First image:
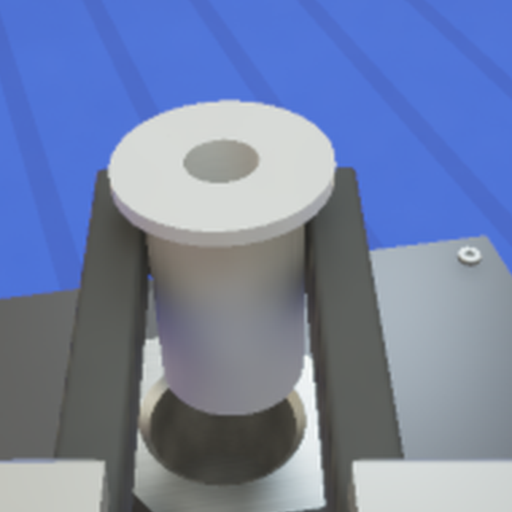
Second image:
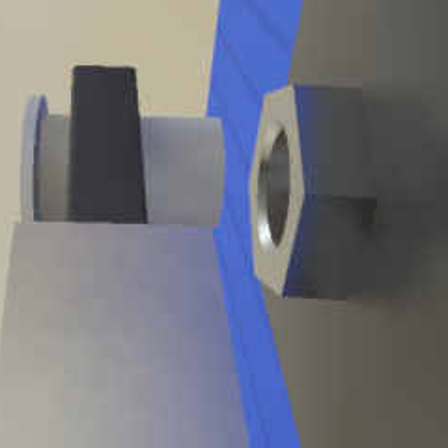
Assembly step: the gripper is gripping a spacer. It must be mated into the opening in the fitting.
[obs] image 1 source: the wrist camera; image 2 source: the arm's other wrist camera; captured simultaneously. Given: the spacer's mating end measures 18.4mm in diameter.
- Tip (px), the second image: (216, 172)
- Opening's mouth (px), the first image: (222, 416)
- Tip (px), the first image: (233, 360)
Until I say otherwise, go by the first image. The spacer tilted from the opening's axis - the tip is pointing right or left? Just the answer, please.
Right
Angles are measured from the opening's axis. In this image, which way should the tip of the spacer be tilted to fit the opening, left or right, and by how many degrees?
Left, 2 degrees
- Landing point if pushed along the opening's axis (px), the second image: (272, 176)
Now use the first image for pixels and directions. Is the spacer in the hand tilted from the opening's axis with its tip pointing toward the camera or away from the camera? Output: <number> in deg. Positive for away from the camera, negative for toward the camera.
0
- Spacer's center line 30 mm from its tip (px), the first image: (222, 171)
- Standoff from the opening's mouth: 9.4 mm
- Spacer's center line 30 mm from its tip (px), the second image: (38, 167)
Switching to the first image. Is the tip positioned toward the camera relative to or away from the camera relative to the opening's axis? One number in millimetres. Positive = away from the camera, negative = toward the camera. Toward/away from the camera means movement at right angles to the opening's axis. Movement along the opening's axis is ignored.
1.2
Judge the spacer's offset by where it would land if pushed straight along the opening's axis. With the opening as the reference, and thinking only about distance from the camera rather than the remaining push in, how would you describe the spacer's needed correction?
Closer to the camera
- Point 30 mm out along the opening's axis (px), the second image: (93, 176)
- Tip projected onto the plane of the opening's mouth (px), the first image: (233, 409)
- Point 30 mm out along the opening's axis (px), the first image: (220, 243)
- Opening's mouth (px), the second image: (272, 187)
